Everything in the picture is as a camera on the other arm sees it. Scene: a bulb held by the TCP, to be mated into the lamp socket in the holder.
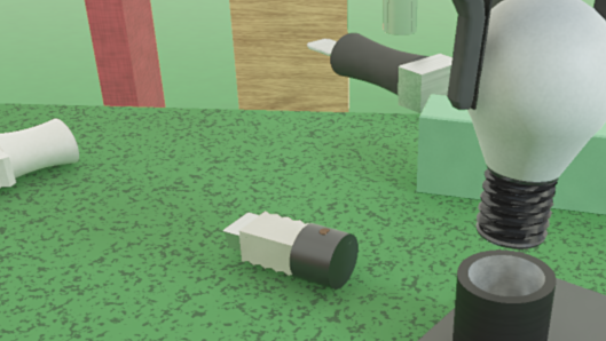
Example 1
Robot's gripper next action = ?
Swing the bulb's top 4° left and 3° closer to the camera, pivoting on its bottom. Shift the bulb 1.2 mm farther from the camera. Then guide it straight in.
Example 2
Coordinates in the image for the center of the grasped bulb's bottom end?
[510, 233]
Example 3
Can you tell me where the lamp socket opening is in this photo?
[506, 275]
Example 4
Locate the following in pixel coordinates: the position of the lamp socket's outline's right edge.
[544, 279]
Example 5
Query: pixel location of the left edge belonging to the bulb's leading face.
[477, 228]
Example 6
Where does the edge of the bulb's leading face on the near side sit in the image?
[508, 248]
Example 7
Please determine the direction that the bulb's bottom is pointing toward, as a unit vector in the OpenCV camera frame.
[-0.13, 0.85, 0.50]
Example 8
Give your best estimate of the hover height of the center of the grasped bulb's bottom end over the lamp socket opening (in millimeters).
12.2 mm
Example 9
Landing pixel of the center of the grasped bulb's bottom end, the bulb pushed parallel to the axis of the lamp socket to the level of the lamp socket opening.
[505, 277]
